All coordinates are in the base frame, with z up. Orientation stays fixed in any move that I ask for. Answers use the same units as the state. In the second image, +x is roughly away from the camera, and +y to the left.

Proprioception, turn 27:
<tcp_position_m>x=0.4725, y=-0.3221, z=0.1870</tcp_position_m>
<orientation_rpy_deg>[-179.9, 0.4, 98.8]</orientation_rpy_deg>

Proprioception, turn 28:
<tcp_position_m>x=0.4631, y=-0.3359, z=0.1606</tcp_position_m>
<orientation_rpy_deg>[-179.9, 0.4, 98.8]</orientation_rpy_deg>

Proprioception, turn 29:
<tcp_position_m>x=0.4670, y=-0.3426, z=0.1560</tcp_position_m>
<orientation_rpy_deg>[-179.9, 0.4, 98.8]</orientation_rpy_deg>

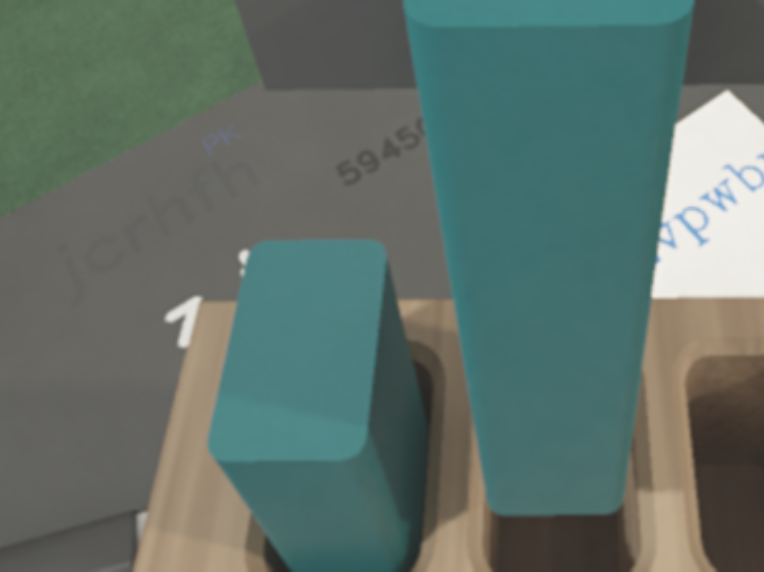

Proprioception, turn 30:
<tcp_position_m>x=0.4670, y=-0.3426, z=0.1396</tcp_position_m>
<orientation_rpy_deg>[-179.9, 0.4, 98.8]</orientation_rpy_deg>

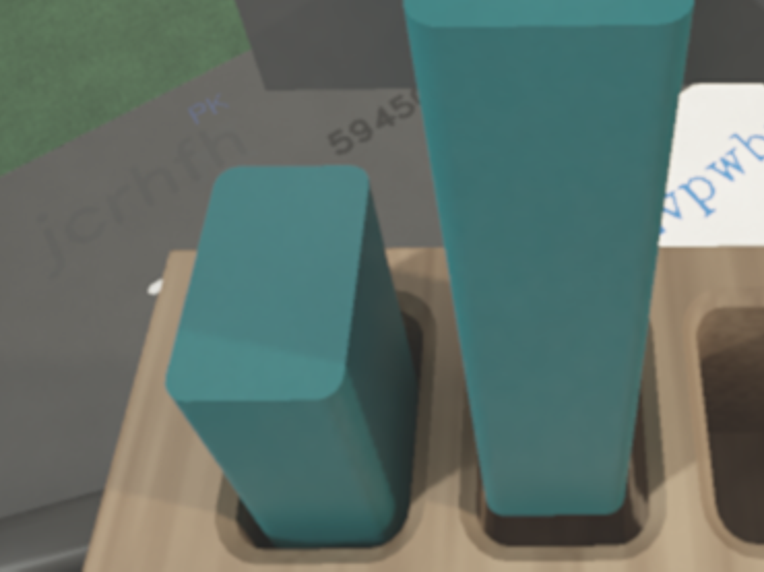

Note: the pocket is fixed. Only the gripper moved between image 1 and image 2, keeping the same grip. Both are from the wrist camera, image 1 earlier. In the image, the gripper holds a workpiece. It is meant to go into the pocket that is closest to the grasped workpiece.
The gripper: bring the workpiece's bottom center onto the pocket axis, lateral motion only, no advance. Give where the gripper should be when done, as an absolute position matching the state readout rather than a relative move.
x=0.4668, y=-0.3436, z=0.1396
